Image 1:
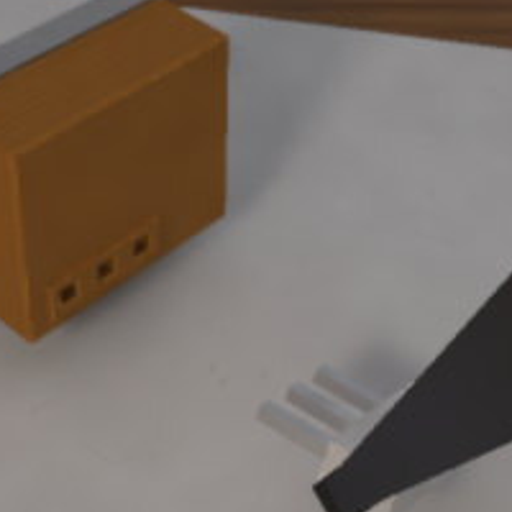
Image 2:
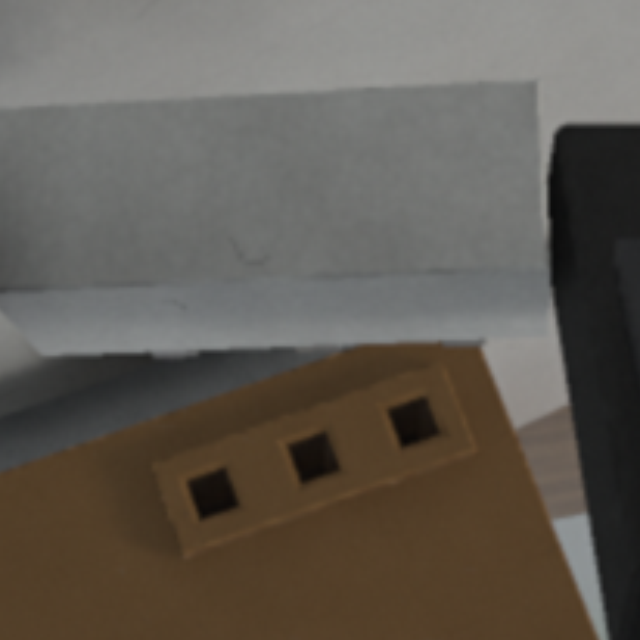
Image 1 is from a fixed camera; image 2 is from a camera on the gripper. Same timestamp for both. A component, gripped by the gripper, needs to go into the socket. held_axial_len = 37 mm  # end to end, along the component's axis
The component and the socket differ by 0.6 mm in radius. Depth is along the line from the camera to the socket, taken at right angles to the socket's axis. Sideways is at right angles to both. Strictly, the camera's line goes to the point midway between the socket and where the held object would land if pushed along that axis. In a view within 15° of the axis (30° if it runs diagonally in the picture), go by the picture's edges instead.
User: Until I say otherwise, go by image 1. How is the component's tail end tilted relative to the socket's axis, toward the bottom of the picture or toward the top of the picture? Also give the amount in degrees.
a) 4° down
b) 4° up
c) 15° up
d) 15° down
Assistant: b

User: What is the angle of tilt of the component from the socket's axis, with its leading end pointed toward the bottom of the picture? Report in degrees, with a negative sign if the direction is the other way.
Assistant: 4

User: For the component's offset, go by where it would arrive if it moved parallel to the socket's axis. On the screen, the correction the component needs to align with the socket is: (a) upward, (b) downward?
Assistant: (b) downward

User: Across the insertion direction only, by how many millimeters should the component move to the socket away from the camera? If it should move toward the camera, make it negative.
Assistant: +0.9 mm

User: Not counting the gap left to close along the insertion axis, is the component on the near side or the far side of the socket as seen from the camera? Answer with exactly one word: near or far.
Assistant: near

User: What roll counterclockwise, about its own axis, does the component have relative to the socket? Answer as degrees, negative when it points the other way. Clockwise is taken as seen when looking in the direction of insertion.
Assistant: -20

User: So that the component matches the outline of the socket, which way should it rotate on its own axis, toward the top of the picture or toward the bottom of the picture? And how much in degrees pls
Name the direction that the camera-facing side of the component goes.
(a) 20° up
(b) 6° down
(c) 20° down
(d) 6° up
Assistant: c

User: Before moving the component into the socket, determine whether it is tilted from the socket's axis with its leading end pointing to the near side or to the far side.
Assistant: near side

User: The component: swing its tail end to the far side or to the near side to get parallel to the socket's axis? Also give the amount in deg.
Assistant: 5° to the near side
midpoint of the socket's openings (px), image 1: (107, 270)
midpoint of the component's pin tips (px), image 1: (291, 390)
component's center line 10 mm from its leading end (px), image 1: (327, 412)
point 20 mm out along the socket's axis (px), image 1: (165, 310)
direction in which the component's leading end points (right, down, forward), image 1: [-0.82, -0.41, 0.40]
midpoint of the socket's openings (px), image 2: (313, 456)
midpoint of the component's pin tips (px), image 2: (318, 330)
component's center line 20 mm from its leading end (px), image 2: (290, 260)
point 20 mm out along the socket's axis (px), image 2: (316, 415)
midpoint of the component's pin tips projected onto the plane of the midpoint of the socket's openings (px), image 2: (311, 473)
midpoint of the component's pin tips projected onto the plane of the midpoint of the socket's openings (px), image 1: (110, 263)
